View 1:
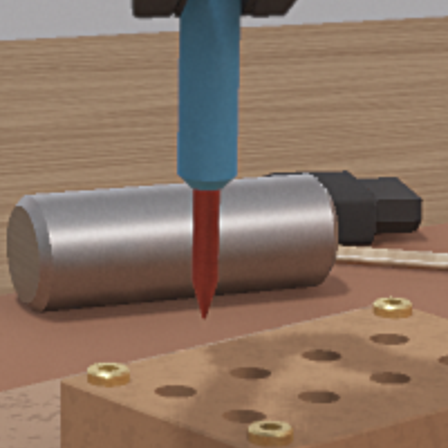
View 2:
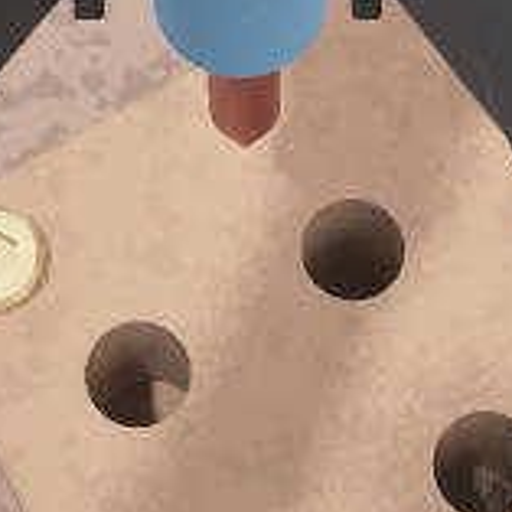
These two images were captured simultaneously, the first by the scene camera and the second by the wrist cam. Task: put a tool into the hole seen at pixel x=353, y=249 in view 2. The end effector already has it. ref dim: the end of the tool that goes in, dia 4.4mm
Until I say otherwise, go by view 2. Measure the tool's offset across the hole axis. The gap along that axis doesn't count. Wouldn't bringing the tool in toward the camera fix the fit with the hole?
Yes

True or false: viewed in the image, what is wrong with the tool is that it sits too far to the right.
False

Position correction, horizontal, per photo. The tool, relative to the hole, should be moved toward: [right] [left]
Right
